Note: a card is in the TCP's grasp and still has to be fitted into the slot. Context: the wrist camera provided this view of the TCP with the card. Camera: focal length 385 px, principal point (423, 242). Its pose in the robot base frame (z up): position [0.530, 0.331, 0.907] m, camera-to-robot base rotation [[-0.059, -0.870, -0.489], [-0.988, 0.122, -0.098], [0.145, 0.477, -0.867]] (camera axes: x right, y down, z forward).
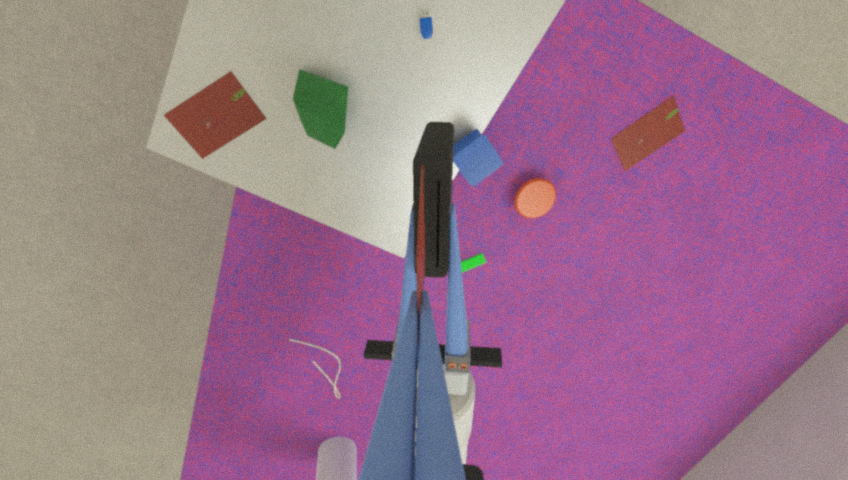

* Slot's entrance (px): (438, 227)
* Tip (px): (423, 213)
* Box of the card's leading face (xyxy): [421, 167, 424, 253]
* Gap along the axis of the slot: 3.2 mm
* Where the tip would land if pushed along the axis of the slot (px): (423, 210)
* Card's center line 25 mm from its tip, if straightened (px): (418, 235)
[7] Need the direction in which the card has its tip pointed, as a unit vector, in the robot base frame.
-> [0.02, -0.16, -0.99]
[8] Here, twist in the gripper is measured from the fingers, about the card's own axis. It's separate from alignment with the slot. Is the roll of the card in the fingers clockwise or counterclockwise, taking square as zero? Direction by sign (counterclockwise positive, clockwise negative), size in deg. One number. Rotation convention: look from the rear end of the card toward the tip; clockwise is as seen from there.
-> 0.0
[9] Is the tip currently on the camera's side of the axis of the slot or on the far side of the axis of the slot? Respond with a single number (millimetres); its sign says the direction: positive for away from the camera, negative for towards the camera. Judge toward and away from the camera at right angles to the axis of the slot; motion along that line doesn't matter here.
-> -8.3
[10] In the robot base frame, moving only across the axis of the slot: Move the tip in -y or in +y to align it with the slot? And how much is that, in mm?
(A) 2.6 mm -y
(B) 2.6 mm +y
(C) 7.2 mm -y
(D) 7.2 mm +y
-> C
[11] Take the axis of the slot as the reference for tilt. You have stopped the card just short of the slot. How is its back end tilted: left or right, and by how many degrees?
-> Right, 4.4°
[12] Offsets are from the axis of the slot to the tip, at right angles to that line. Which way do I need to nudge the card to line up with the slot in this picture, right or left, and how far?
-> Right, 9.2 mm
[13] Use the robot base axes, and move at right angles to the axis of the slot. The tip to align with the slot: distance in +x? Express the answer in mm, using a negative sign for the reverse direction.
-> -10.0
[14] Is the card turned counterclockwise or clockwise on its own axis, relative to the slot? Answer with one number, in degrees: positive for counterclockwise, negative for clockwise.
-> 0.7
